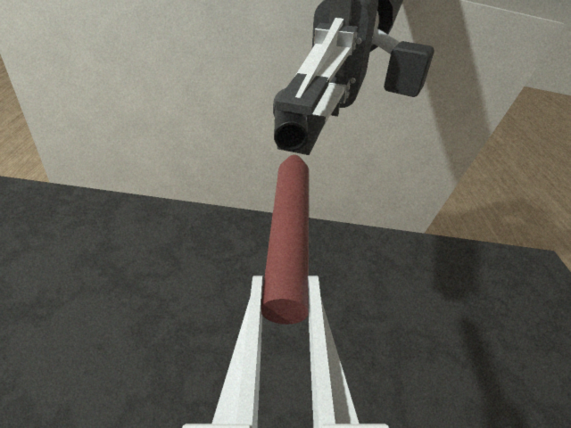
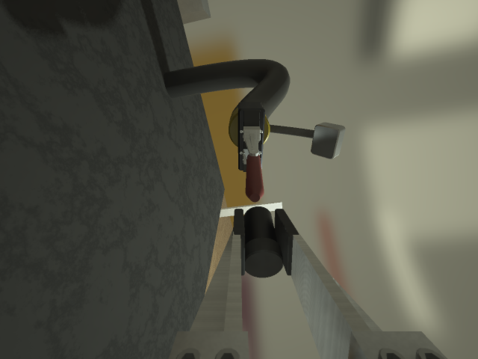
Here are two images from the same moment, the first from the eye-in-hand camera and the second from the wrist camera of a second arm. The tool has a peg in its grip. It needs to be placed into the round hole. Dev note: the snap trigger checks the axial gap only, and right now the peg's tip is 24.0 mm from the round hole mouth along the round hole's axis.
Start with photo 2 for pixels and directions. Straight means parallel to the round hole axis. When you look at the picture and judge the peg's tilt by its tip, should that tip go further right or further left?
The tip should go further right.

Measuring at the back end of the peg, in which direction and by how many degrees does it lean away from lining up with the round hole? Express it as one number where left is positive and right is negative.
-2°

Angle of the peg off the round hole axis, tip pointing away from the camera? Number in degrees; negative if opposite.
-4

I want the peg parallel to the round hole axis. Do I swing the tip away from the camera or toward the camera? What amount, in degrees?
Away, 4 degrees

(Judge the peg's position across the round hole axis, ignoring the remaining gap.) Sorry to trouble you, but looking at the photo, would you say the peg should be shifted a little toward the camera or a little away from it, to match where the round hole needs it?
away

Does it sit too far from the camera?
No.

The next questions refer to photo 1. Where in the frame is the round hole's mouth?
[291, 137]

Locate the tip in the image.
[294, 161]

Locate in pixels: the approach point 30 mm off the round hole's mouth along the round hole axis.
[291, 166]

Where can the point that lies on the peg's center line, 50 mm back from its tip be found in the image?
[290, 221]

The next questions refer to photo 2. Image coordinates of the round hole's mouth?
[257, 217]

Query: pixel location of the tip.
[254, 197]

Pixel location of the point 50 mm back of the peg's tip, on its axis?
[254, 174]

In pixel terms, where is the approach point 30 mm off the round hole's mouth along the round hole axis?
[255, 195]

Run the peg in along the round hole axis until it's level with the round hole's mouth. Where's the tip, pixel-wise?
[256, 215]

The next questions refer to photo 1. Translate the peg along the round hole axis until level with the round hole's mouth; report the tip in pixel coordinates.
[293, 138]

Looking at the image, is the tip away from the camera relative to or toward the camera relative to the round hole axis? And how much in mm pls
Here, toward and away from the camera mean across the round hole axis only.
Away, 0.7 mm
